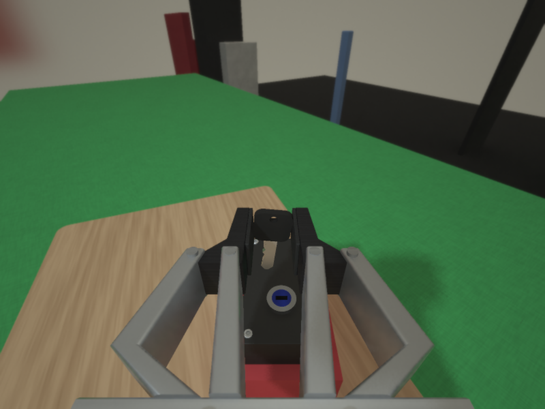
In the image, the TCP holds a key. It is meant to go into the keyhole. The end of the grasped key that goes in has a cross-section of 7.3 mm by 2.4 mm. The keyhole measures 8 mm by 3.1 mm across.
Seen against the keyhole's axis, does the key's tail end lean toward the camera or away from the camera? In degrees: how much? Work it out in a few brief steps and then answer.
Tip at [266, 267]
30 mm back along its center line: [271, 232]
If it were straight, that would be at [265, 229]
The difference has a component of 2.9 px toward the camera
At about 1.27 px/mm, that's 2.9 / 1.27 = 2.3 mm
Its tail end leans asin(2.3 / 30) = 4° that way, so its tip points away from the camera
=> Toward, 4°
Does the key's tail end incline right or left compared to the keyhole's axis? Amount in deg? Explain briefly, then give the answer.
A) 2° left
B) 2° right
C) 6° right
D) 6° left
Tip at [266, 267]
30 mm back along its center line: [271, 232]
If it were straight, that would be at [265, 229]
The difference has a component of 6.0 px right
At about 1.9 px/mm, that's 6.0 / 1.9 = 3.2 mm
Its tail end leans asin(3.2 / 30) = 6° that way, so its tip points left
=> C
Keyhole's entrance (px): [281, 297]
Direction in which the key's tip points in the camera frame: [-0.10, 0.76, 0.64]
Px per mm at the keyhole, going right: 1.5
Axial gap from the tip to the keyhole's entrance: 31.7 mm
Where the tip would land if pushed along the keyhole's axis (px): [267, 299]
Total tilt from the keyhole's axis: 7°
